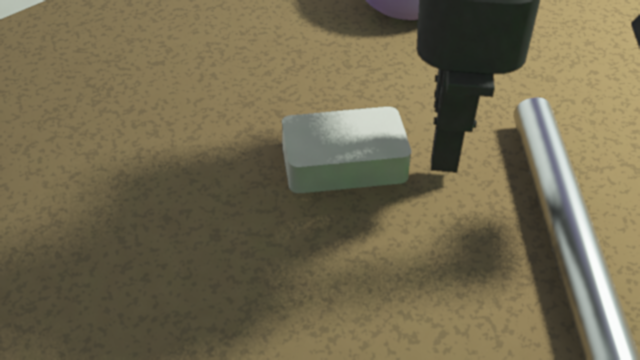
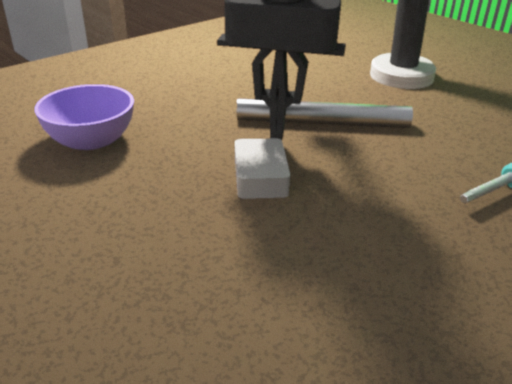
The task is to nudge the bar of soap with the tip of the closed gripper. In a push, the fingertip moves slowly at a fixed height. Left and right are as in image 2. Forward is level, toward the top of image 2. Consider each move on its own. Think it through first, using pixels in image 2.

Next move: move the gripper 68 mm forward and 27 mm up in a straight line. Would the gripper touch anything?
Path of the gripper's tip: (276, 139) to (275, 91)
Height above the table: 10 mm to 37 mm
Nothing is in the way.
Answer: No

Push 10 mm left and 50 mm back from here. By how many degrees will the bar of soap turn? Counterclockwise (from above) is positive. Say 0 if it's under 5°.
Center of mass: (260, 167)
Path: (276, 139) to (268, 162)
Looking along the push, its line passes 6 mm left of the center of mass.
Pushing on the left turns it clockwise.
Answer: -13

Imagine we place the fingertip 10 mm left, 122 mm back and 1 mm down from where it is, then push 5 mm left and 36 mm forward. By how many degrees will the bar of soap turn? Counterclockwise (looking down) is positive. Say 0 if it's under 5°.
Center of mass: (260, 167)
Path: (270, 203) to (264, 182)
Looking along the push, its line passes 1 mm right of the center of mass.
That leaves almost no lever to turn it.
Answer: 0

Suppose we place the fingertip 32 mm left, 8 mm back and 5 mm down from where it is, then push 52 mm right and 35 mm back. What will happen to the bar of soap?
Center of mass: (260, 167)
Path: (247, 146) to (296, 163)
Looking along the push, its line passes 36 mm left of the center of mass.
Pushing on the left turns it clockwise.
Answer: It slides, and turns clockwise by about 35° (seen from above).

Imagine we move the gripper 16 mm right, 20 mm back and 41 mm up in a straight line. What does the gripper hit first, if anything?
Path of the gripper's tip: (276, 139) to (294, 113)
Height above the table: 10 mm to 51 mm
Nothing is in the way.
Answer: Nothing
